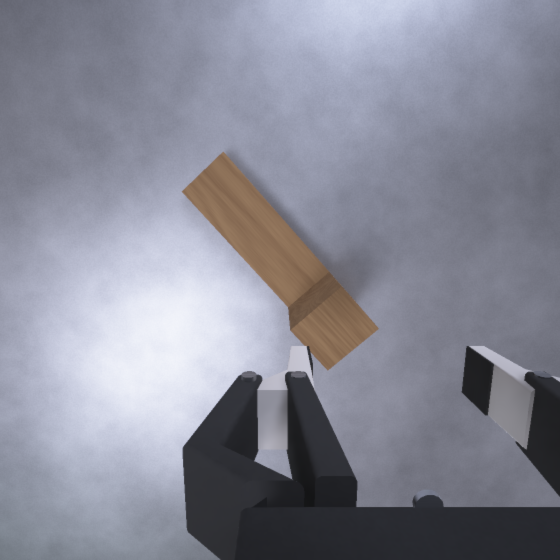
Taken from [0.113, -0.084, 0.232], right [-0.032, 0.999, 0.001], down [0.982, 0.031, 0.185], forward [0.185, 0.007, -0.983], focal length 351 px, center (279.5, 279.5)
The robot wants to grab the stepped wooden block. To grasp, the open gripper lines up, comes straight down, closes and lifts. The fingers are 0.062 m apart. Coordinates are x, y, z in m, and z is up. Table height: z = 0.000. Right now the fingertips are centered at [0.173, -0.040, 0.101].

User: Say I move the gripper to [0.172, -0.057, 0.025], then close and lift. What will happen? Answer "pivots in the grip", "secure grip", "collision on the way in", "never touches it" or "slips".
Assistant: secure grip
